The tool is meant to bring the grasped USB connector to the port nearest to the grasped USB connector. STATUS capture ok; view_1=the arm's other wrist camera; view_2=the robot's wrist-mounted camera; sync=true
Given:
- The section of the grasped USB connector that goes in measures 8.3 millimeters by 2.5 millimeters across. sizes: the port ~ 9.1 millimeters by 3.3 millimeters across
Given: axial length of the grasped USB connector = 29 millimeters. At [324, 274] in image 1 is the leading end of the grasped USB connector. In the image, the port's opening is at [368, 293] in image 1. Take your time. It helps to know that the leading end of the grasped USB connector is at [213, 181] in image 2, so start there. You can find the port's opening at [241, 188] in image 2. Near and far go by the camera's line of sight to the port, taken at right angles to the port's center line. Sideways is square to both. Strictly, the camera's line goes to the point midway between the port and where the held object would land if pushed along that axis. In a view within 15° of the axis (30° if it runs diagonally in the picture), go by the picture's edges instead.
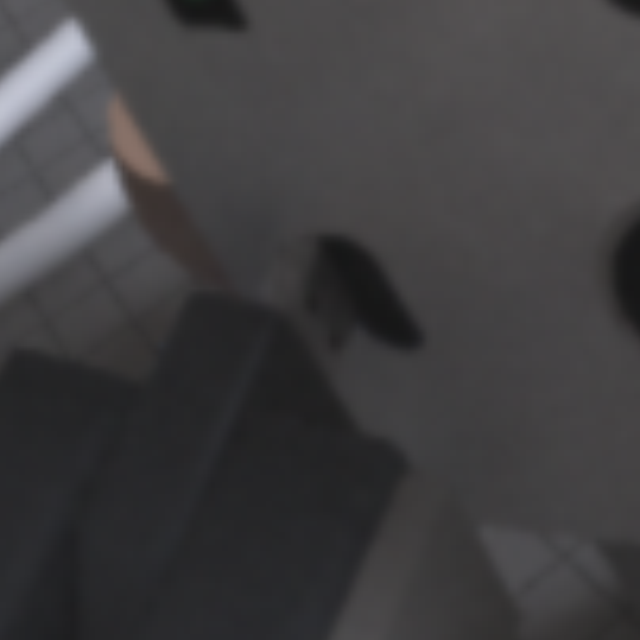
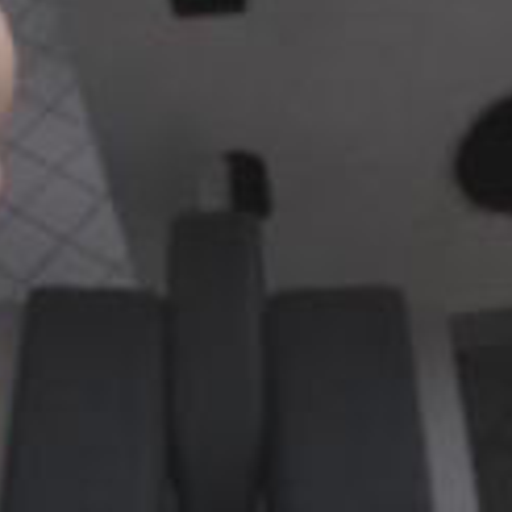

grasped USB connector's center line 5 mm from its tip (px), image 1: [294, 342]
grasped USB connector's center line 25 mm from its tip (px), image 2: [217, 476]
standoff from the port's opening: 0 mm
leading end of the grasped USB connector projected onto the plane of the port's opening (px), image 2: [213, 177]
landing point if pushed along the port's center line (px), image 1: [327, 269]
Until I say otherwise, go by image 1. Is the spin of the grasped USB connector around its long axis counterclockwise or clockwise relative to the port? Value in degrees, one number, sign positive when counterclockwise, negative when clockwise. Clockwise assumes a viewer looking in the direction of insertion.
-6.6
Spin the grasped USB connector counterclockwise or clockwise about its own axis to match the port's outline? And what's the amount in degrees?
counterclockwise, 6.6 degrees
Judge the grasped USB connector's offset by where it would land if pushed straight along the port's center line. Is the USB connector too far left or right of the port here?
left
